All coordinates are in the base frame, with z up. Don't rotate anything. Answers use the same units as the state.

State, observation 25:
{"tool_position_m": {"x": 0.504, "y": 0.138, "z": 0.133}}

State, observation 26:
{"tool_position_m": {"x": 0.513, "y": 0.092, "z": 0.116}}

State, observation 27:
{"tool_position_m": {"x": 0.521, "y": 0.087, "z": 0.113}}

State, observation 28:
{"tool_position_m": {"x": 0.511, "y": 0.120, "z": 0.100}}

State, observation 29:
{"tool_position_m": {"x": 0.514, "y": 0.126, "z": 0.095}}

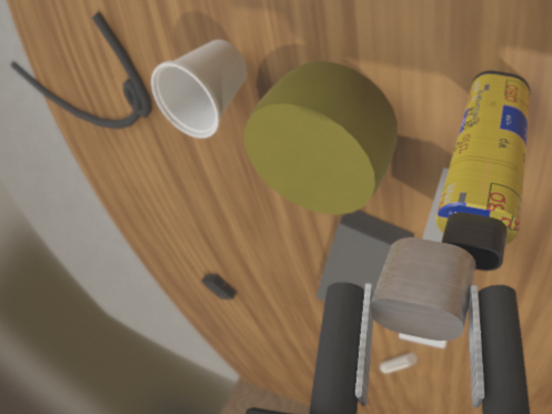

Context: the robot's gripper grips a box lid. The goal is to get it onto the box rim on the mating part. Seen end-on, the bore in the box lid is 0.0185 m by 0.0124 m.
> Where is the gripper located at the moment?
{"x": 0.514, "y": 0.126, "z": 0.095}
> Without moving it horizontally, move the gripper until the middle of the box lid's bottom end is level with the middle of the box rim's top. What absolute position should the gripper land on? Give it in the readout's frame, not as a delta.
{"x": 0.514, "y": 0.126, "z": 0.091}
